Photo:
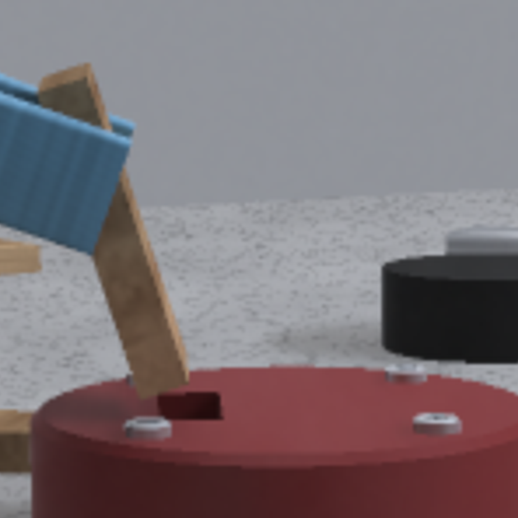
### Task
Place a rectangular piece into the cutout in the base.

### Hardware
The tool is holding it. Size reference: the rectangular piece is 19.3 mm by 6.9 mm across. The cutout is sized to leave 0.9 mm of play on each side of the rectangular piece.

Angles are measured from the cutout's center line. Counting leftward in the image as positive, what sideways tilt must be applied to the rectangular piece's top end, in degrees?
-17°

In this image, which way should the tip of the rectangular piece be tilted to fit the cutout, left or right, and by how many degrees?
Left, 17 degrees

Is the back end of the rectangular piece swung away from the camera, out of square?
No

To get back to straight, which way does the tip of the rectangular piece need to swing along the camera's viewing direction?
Toward the camera

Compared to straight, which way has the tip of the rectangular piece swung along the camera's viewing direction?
Away from the camera

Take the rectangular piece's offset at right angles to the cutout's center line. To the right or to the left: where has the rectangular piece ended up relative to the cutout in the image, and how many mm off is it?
To the left, 3 mm

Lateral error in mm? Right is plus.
-3 mm

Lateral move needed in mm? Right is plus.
3 mm
